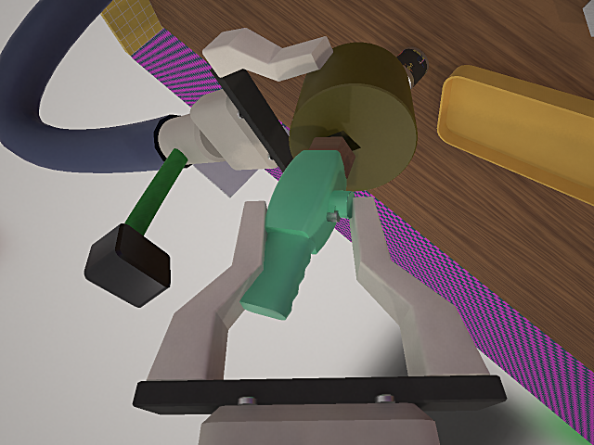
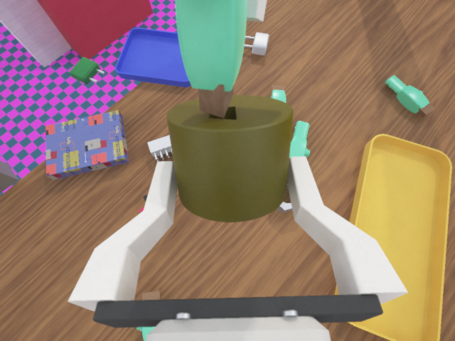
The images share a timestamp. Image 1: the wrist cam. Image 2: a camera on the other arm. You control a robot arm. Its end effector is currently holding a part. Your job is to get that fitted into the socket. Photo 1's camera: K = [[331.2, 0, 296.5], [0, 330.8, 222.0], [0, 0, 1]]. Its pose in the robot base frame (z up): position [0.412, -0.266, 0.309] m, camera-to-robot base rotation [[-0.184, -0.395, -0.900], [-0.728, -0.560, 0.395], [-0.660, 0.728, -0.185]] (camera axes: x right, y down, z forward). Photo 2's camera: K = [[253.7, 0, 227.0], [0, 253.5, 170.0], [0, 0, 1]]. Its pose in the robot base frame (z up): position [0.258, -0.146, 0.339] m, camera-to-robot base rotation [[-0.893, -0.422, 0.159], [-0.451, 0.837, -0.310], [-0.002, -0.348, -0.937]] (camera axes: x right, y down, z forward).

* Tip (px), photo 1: (331, 146)
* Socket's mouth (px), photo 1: (334, 145)
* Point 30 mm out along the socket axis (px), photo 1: (329, 190)
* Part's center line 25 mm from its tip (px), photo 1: (313, 188)
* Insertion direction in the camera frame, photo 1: [0.15, -0.74, 0.66]
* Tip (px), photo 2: (216, 104)
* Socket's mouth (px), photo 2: (222, 112)
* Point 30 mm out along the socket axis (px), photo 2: (219, 34)
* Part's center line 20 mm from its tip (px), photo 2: (215, 56)
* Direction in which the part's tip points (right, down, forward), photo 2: [0.00, 0.72, 0.69]
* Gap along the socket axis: 3.6 mm
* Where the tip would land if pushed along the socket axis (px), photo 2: (217, 113)
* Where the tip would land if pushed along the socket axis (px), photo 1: (332, 141)

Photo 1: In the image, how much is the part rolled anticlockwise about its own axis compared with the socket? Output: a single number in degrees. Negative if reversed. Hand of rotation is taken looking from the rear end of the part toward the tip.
-12

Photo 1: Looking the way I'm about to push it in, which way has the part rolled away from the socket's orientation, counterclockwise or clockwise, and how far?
Clockwise, 12°.

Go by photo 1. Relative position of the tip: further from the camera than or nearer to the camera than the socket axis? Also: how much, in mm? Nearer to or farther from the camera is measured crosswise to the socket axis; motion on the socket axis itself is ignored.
2.2 mm nearer

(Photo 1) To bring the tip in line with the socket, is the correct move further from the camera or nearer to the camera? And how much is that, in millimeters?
2.2 mm further

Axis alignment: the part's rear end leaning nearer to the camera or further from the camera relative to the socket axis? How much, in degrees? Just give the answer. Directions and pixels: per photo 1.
10 deg further

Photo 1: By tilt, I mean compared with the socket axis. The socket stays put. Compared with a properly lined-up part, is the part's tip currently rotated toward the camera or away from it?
The tip is rotated 10° toward the camera.
